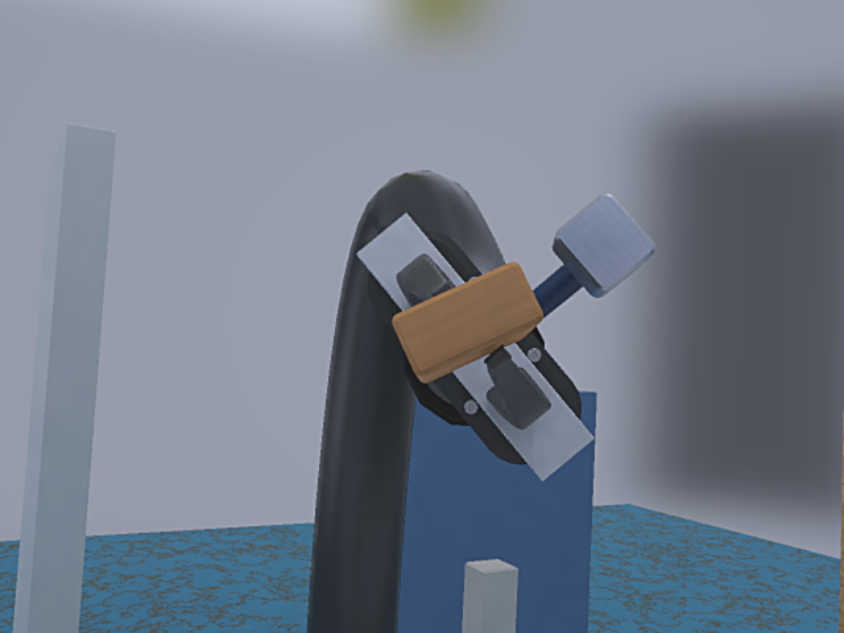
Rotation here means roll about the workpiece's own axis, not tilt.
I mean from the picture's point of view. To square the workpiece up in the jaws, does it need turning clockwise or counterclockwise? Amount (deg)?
counterclockwise, 15 deg
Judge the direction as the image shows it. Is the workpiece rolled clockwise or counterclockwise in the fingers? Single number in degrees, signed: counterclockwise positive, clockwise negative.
-15
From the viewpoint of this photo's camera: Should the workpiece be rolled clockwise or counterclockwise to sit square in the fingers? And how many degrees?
counterclockwise, 15 deg
